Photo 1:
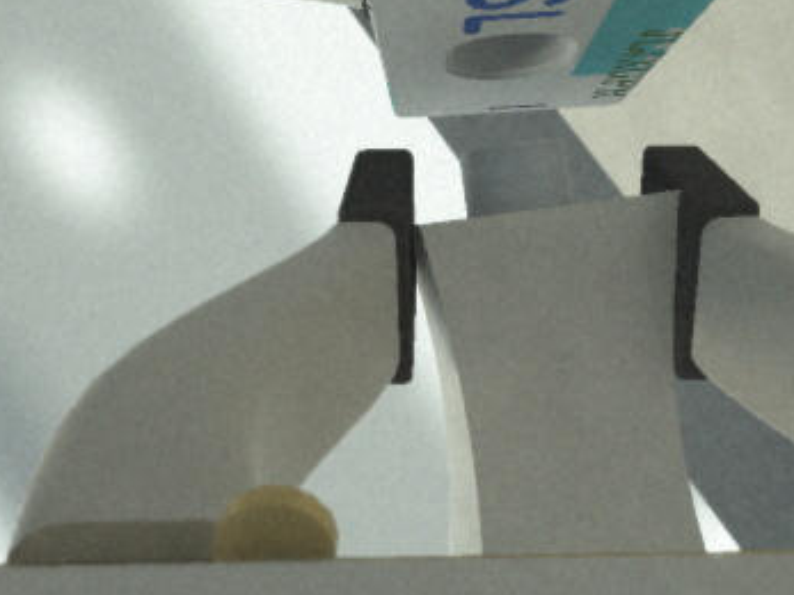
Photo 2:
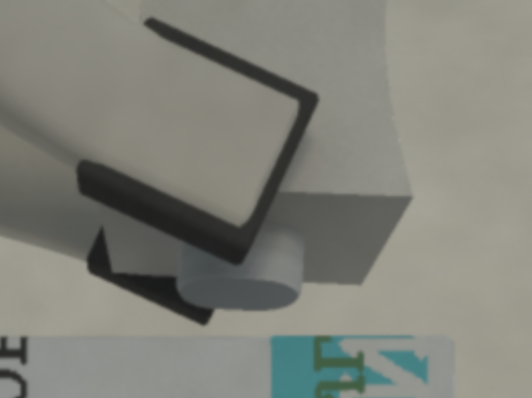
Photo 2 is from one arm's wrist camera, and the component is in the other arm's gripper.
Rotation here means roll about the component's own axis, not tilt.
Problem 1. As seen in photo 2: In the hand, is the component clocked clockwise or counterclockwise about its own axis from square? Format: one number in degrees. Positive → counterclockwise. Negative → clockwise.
6
